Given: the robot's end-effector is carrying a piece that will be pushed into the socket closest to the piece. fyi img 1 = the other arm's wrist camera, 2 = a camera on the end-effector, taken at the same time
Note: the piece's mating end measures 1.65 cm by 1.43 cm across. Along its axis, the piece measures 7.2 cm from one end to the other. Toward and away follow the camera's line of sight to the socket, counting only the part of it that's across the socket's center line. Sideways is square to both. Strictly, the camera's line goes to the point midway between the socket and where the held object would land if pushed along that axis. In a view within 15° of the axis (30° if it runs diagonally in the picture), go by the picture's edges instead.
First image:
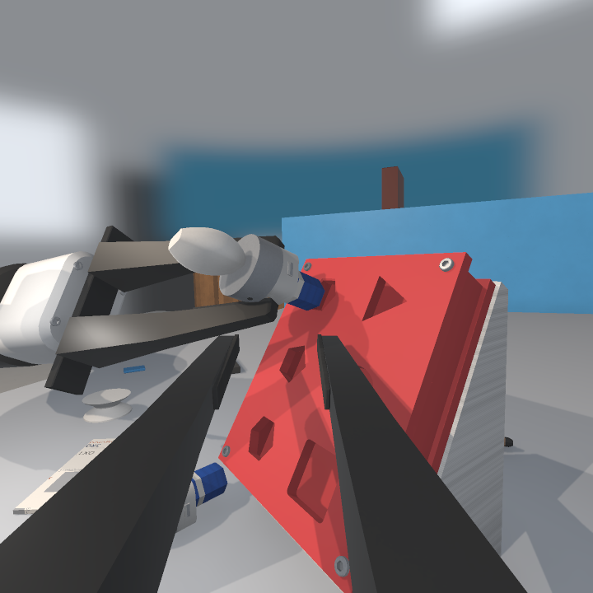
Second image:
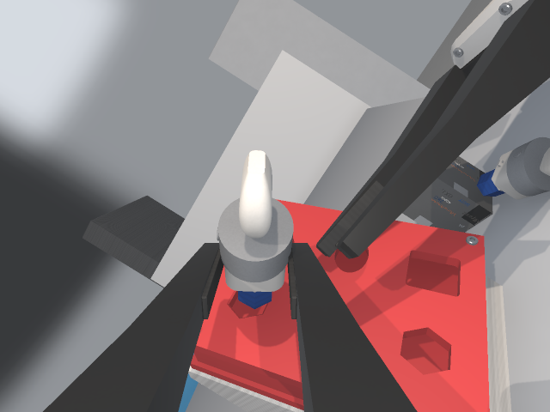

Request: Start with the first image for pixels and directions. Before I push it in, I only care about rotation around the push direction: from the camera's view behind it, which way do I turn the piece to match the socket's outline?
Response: Clockwise
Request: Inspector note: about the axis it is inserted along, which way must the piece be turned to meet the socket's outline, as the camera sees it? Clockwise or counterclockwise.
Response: clockwise
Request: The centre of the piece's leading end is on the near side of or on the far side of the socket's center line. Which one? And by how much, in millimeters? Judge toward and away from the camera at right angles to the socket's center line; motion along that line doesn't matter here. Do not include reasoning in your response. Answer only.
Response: 1.7 mm to the near side
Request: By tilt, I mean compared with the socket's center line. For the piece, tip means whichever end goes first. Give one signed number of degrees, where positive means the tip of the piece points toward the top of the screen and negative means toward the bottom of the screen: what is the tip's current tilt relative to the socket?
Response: 9
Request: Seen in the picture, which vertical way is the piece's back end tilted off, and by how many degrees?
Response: Down, 9°
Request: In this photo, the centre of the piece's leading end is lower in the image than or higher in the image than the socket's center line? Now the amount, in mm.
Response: 2.9 mm lower
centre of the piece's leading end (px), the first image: (314, 295)
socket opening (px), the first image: (322, 294)
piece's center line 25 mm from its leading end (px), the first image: (273, 279)
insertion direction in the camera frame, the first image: [0.72, 0.44, 0.54]
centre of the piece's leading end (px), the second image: (255, 293)
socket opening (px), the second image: (249, 299)
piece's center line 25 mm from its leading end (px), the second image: (255, 257)
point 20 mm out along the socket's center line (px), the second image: (242, 270)
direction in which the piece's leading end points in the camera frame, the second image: [-0.04, 0.73, 0.68]
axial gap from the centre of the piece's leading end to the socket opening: 4.8 mm
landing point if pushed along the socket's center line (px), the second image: (256, 299)
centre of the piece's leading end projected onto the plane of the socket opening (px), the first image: (320, 299)
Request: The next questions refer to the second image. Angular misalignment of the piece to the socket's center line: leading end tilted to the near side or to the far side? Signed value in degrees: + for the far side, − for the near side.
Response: 5
